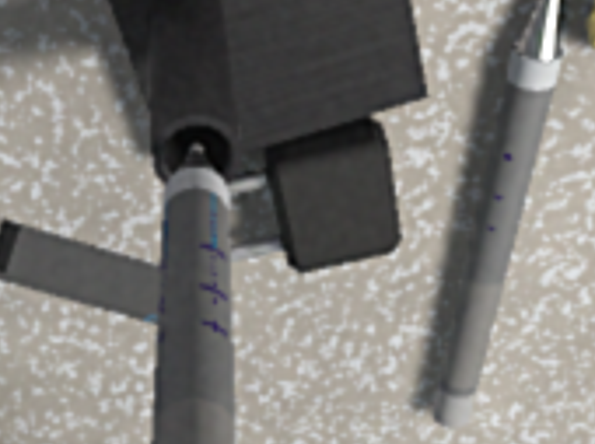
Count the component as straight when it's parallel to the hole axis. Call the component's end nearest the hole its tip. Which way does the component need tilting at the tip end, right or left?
Left
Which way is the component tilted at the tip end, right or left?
Right
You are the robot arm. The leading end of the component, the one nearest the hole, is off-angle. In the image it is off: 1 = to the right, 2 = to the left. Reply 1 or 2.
1
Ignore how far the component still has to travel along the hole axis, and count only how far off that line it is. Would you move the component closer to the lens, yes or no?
No
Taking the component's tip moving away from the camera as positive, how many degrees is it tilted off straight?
4°
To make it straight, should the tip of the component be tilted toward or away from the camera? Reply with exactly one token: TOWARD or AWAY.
TOWARD
